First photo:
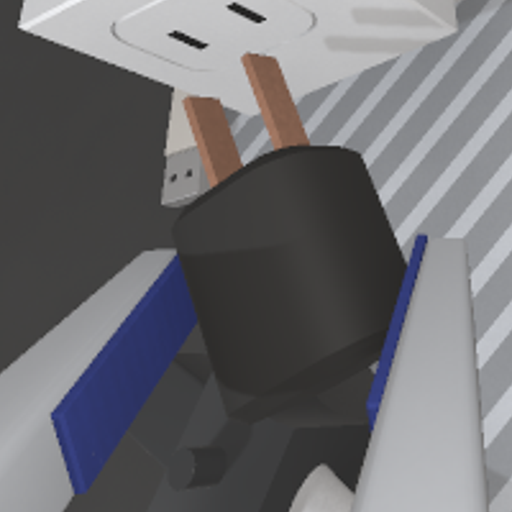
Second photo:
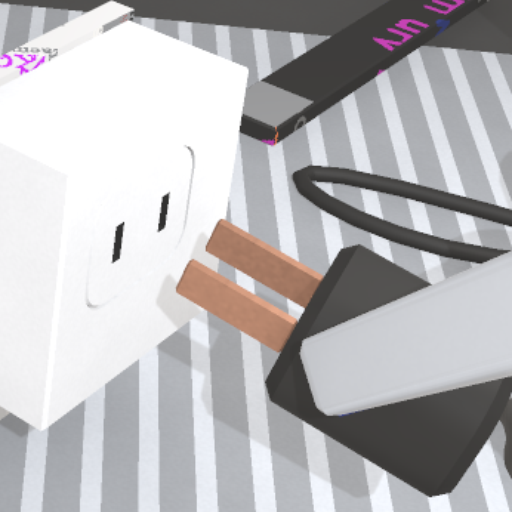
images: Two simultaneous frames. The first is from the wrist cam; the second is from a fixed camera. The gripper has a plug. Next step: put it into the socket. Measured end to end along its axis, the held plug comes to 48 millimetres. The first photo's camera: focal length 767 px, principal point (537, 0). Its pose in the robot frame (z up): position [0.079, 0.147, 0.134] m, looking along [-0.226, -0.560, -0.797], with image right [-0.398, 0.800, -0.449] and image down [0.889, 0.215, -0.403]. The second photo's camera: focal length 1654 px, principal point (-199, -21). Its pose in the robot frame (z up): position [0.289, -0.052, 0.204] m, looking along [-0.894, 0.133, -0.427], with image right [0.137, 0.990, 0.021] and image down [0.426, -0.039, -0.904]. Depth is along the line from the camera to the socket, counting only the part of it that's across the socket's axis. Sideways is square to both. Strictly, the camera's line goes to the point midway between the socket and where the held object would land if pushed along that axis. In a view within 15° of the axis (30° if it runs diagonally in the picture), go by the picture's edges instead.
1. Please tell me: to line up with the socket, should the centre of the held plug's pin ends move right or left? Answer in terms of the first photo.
Left

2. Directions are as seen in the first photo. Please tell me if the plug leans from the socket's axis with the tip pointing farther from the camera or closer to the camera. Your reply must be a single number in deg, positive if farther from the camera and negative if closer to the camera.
-1

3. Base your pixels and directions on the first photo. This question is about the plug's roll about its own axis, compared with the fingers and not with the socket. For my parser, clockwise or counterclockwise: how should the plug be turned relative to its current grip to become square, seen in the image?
clockwise

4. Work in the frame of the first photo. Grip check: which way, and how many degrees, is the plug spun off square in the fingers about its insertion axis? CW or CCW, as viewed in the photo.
CCW 22°

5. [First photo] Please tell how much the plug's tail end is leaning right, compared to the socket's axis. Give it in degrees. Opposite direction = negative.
19

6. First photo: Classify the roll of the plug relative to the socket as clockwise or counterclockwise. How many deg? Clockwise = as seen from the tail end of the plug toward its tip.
Counterclockwise, 1°
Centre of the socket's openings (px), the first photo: (217, 27)
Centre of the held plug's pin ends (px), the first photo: (228, 77)
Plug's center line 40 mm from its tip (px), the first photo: (317, 322)
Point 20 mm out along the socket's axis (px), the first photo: (210, 141)
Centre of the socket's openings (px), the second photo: (141, 227)
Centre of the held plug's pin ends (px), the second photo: (197, 253)
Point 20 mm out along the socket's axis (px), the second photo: (250, 281)
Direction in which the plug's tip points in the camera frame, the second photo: [-0.81, -0.46, 0.36]
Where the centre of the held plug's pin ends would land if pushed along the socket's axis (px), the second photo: (147, 228)
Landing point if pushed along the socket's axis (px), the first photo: (231, 25)

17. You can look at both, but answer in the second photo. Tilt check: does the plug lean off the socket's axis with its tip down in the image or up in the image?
Up

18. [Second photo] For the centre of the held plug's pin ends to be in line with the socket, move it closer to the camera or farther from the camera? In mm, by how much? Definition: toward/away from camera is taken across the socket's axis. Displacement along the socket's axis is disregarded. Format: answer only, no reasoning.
Closer, 2.3 mm
